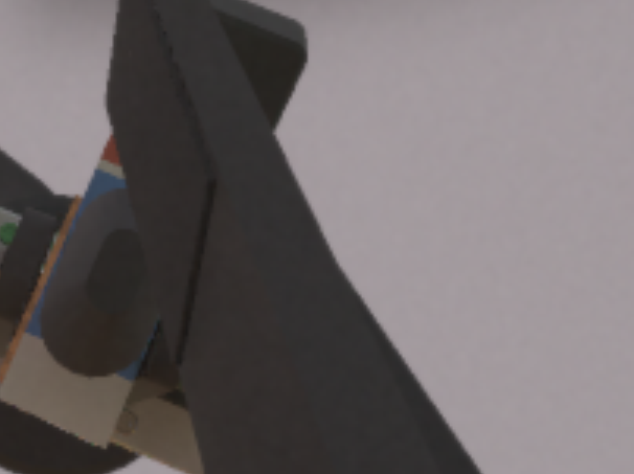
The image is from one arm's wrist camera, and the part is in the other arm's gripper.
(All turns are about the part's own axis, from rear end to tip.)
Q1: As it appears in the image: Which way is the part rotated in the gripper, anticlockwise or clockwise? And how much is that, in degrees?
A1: Clockwise, 2°

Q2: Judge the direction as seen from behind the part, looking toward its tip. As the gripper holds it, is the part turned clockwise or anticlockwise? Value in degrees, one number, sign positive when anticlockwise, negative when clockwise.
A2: 2

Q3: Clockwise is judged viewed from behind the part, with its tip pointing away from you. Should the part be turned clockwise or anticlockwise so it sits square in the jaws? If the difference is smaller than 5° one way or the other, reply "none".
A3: none
